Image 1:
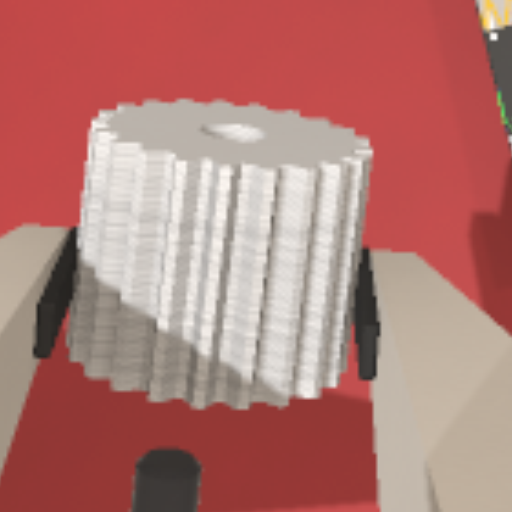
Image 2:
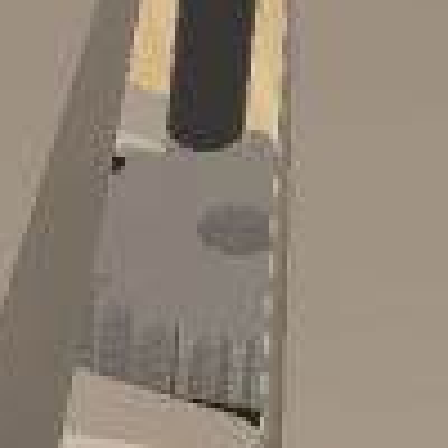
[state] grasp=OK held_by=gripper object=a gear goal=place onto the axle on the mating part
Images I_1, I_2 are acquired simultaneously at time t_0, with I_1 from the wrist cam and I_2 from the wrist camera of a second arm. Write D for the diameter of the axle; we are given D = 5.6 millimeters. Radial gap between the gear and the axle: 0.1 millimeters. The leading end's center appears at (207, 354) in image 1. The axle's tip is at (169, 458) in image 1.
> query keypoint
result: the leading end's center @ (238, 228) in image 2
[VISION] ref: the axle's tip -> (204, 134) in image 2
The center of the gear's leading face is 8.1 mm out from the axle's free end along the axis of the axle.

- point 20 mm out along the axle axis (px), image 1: (193, 223)
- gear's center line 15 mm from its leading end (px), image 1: (227, 180)
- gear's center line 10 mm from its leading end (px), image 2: (226, 356)
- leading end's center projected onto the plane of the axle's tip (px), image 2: (248, 123)
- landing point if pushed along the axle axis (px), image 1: (197, 447)
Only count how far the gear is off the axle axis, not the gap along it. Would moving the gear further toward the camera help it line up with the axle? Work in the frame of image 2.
Yes
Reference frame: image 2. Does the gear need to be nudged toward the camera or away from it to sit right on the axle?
Toward it
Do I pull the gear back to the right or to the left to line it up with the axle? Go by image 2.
left
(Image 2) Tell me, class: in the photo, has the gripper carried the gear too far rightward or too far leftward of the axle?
It has carried it too far rightward.
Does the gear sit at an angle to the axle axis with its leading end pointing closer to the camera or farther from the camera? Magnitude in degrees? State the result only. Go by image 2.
closer, 0.7°
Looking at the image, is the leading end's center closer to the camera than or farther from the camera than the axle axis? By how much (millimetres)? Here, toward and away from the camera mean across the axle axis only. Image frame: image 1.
farther, 2.6 mm
